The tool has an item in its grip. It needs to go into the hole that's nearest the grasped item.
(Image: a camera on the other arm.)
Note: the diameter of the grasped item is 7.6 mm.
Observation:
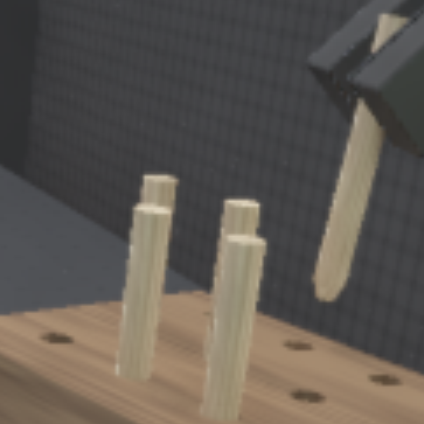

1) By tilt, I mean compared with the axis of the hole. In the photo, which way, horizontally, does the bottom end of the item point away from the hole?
Left

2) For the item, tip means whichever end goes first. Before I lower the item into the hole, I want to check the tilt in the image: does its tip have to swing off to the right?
Yes

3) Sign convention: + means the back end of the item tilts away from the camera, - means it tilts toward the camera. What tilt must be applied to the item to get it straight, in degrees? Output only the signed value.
-7.1

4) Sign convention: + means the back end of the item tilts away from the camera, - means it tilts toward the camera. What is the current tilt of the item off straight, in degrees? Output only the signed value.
+7.1

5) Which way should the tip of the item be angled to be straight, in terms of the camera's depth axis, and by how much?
Away from the camera, 7.1°

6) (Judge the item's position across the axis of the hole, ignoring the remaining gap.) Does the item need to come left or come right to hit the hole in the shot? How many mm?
Left, 4 mm

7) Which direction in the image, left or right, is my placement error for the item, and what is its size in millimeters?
Right, 4 mm

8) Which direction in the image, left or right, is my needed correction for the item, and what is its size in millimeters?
Left, 4 mm
